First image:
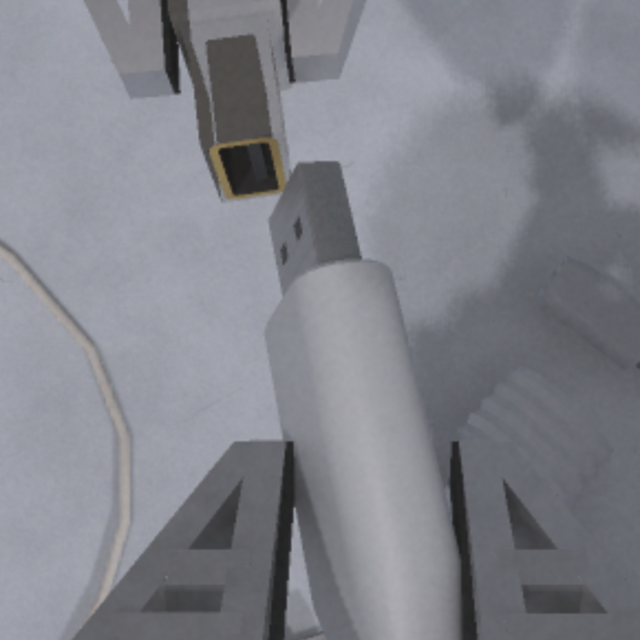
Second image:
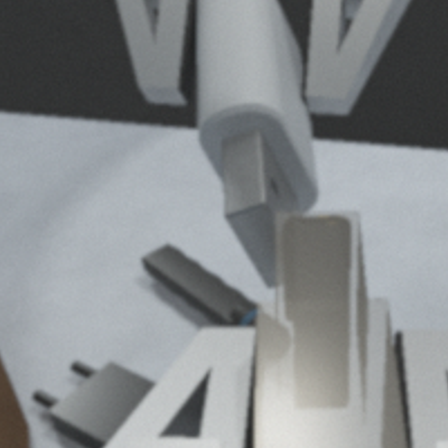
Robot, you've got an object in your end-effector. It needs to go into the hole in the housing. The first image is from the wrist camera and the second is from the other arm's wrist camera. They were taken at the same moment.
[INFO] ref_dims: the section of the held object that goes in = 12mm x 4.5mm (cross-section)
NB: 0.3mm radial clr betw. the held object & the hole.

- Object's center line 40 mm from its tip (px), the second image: (249, 27)
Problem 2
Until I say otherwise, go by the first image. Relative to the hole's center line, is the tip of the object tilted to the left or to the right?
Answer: Left
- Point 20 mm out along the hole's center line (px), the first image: (273, 358)
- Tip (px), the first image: (302, 190)
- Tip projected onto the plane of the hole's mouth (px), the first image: (298, 161)
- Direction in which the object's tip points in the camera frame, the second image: [0.09, 0.62, -0.78]
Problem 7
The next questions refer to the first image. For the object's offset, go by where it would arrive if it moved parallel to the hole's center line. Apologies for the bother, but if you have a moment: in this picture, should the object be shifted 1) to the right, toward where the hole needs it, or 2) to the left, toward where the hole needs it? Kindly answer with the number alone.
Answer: 2
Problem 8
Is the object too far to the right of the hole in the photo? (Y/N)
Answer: Y
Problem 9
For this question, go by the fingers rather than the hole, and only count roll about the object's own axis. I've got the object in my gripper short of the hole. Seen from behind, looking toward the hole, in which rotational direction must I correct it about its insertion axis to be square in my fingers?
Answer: Counter-clockwise
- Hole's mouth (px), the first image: (250, 169)
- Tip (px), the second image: (266, 249)
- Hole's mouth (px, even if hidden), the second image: (317, 271)
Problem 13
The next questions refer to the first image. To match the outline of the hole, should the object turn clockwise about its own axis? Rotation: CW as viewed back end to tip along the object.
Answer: No
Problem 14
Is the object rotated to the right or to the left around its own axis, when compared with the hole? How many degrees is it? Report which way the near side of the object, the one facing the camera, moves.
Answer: Right, 20.4°
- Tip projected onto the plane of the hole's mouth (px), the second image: (266, 270)
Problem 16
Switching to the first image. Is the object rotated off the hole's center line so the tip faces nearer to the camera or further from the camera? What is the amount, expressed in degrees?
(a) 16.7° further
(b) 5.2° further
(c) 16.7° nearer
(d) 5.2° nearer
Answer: b
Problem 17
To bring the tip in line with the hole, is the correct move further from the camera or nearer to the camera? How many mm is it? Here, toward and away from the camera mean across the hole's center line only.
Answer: Further, 0.5 mm
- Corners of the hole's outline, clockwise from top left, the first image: (217, 148), (268, 140), (279, 189), (233, 196)
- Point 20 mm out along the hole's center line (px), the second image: (311, 153)
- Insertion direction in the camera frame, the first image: [-0.15, -0.93, 0.33]
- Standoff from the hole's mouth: 3.3 mm
